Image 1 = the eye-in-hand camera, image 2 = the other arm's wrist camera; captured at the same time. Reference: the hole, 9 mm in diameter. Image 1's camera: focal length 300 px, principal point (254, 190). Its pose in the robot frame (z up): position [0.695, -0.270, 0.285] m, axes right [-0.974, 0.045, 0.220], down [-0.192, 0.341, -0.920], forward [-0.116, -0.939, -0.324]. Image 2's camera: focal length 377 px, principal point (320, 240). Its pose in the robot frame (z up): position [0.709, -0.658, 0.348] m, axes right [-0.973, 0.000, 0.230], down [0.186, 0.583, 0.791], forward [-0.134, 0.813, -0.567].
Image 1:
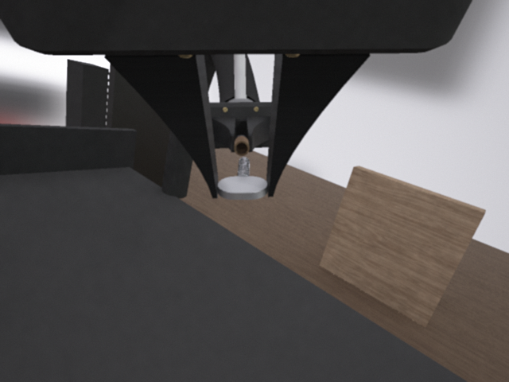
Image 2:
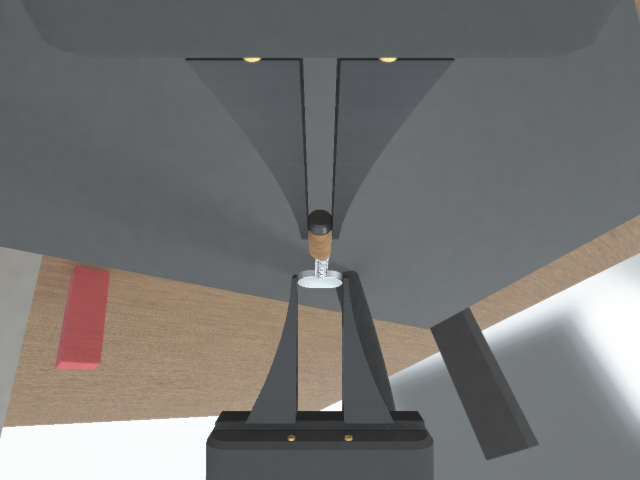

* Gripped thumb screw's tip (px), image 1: (244, 161)
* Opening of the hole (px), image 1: (241, 148)
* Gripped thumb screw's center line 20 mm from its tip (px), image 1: (243, 174)
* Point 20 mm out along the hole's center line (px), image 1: (241, 154)
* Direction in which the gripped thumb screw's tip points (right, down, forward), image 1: [-0.01, -0.48, 0.87]
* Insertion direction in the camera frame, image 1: [-0.04, -0.34, 0.94]
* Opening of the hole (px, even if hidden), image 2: (320, 250)
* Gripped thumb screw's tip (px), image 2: (322, 255)
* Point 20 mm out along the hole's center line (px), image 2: (320, 269)
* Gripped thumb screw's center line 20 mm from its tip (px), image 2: (321, 268)
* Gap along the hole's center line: 15 mm
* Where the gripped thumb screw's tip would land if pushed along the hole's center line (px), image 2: (322, 240)
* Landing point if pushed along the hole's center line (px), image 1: (243, 156)
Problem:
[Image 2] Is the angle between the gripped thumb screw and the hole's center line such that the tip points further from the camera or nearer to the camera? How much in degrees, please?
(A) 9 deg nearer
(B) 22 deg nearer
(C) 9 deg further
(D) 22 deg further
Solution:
A
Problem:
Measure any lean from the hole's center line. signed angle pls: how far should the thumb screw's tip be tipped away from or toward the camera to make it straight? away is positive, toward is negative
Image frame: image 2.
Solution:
+9°
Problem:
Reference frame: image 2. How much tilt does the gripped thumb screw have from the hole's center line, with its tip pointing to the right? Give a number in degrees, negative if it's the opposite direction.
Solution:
2
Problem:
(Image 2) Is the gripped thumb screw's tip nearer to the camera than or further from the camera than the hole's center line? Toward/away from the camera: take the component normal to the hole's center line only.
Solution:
Further
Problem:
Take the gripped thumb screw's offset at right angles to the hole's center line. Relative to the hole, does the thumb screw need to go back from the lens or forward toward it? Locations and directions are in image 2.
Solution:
Forward toward the lens, 7 mm.
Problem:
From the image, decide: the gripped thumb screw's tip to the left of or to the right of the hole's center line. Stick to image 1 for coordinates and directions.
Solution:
Right
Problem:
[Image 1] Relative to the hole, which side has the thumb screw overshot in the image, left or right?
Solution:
Right
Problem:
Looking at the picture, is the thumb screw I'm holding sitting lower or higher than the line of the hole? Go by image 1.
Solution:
lower
